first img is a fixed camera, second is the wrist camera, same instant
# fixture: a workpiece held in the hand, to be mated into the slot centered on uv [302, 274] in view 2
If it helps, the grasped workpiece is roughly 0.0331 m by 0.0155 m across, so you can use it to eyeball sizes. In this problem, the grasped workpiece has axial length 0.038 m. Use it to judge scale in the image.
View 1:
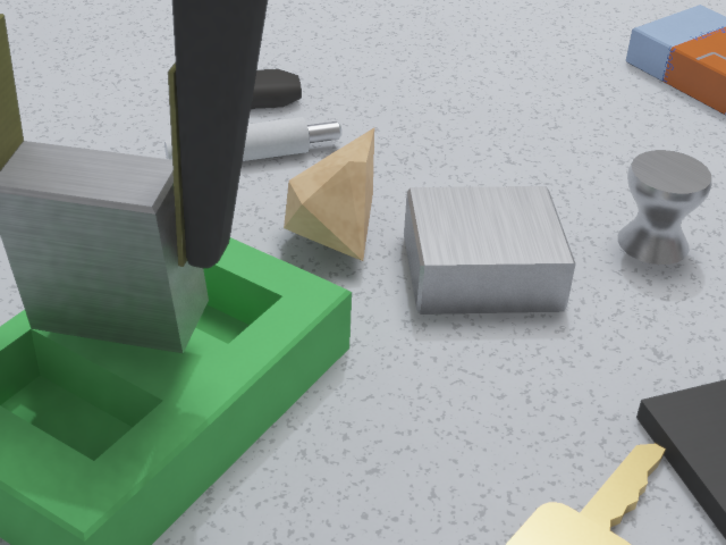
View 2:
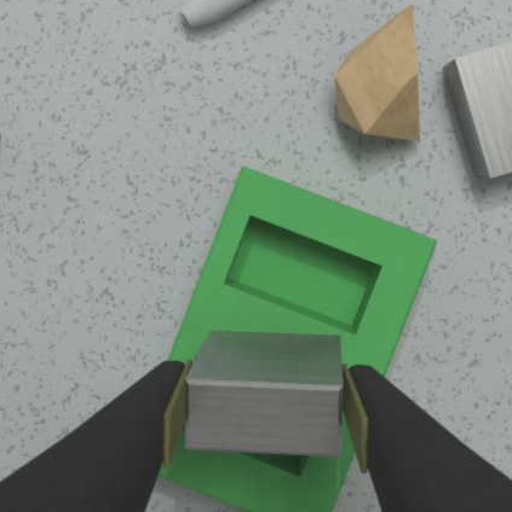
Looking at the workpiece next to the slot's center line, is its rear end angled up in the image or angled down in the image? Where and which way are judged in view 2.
down

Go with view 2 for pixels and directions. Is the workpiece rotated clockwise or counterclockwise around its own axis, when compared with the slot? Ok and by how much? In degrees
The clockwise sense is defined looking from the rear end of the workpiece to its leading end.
counterclockwise, 19.9°

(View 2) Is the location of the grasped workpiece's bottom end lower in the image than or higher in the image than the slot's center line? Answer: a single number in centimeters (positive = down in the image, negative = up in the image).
2.12

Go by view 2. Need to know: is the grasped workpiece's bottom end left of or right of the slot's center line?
left

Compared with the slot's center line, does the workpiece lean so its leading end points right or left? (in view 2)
right

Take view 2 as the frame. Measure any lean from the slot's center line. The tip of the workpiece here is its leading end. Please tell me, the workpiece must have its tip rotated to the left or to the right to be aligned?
To the left.
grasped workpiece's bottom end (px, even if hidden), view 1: x=121, y=317
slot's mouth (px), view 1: x=190, y=287
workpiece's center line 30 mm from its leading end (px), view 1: x=93, y=206
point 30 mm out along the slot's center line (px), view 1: x=182, y=176
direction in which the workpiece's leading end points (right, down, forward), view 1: [0.02, 0.73, 0.68]
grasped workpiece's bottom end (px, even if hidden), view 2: x=274, y=361
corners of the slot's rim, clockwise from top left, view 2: x=250, y=214, x=382, y=265, x=355, y=335, x=223, y=283
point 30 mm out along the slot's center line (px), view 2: x=304, y=291
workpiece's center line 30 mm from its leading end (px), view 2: x=265, y=405
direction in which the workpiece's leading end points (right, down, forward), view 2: [0.09, -0.10, 0.99]
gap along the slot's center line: 0.73 cm
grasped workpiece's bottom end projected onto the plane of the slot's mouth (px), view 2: x=275, y=354
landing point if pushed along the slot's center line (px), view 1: x=124, y=343

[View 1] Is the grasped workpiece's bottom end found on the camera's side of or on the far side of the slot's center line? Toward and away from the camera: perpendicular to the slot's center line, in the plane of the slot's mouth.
camera's side

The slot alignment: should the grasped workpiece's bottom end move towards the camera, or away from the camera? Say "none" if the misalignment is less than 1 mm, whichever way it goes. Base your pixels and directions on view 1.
away
